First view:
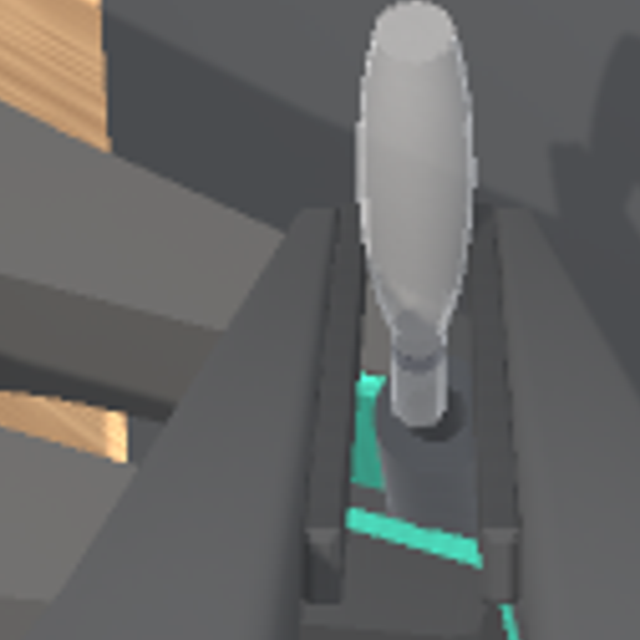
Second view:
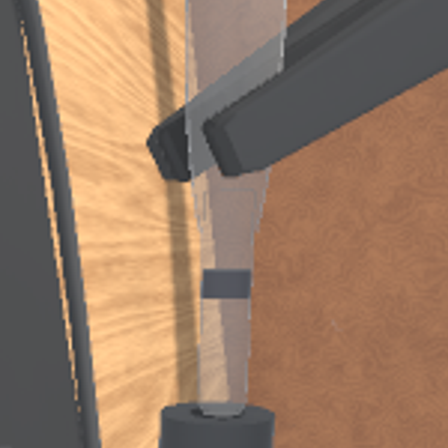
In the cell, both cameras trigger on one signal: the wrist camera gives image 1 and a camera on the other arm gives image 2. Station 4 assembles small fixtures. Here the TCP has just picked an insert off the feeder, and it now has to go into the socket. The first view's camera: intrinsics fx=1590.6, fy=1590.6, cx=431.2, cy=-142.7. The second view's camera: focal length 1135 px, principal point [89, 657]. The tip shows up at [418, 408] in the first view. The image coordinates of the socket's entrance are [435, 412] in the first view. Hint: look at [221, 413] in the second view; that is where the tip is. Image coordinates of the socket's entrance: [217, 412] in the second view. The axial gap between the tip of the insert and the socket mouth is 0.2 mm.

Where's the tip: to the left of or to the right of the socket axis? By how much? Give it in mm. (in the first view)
Left, 1.3 mm
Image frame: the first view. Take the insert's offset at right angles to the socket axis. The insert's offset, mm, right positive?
-1.3 mm
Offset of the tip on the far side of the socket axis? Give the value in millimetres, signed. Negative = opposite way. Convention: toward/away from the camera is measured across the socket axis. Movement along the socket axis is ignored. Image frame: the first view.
0.4
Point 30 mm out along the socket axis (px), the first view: [412, 193]
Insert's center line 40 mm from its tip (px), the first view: [415, 92]
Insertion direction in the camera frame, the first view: [0.05, 0.72, 0.69]
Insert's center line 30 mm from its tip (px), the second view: [235, 9]
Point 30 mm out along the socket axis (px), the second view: [240, 12]
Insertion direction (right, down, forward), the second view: [-0.01, 0.92, 0.40]
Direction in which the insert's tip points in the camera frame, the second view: [0.01, 0.93, 0.36]
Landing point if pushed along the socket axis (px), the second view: [221, 416]
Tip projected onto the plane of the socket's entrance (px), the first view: [418, 410]
